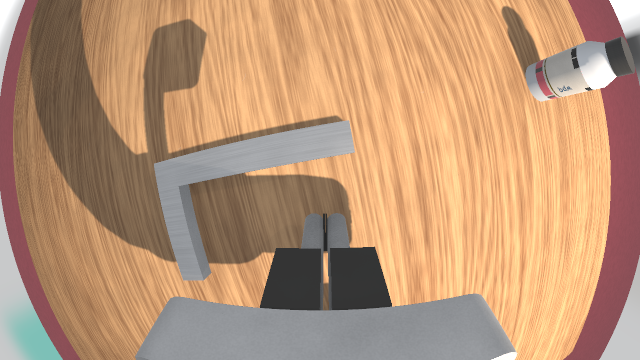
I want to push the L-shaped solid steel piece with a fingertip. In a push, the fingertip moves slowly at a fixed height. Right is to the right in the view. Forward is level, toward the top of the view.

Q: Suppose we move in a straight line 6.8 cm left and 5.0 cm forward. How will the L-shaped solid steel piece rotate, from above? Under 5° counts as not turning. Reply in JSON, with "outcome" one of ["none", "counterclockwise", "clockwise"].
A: {"outcome": "counterclockwise"}

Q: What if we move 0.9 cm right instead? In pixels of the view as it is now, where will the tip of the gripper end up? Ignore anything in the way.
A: [337, 226]

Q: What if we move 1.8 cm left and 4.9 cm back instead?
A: [300, 286]
